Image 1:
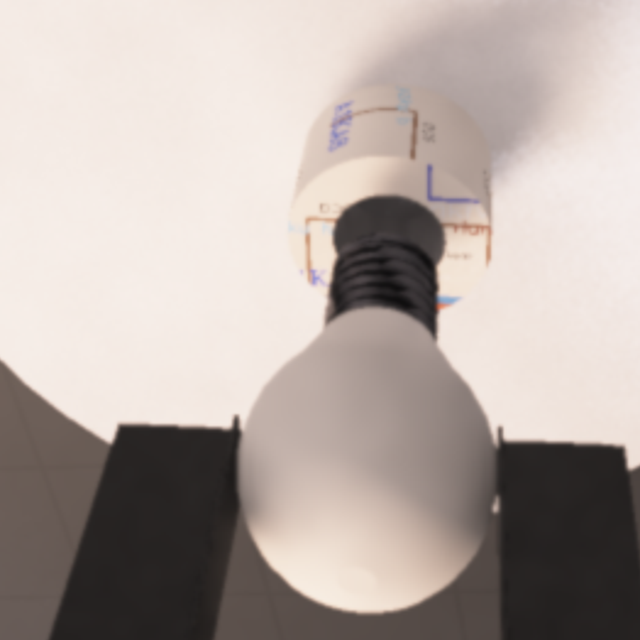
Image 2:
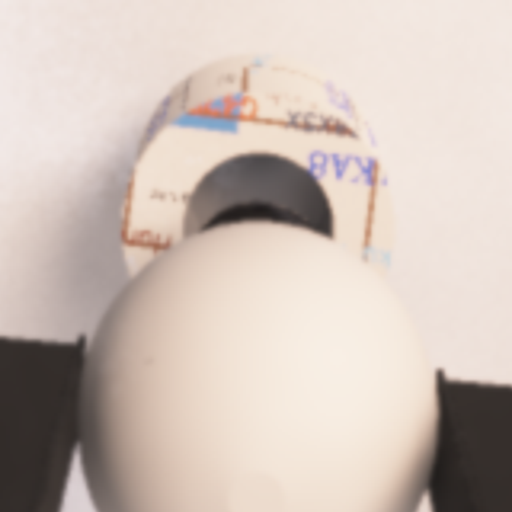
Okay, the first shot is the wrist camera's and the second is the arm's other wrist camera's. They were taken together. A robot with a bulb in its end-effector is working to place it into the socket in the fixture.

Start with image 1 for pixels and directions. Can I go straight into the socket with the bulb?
No. Move the bulb 1.3 mm further from the camera. Then slide it straight in.
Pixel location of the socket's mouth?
(389, 240)
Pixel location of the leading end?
(385, 273)
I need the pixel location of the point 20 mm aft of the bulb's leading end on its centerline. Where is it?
(374, 391)
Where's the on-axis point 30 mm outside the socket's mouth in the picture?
(372, 413)
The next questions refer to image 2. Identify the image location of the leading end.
(256, 269)
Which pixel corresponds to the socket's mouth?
(258, 228)
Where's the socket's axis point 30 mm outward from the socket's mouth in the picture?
(259, 348)
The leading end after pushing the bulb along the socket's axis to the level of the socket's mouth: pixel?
(256, 241)
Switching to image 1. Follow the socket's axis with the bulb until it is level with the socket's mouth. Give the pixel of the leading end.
(389, 232)
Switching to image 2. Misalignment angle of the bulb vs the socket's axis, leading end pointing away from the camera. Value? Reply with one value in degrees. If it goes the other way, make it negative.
0
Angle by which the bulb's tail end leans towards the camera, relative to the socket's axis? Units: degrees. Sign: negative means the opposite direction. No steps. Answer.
0
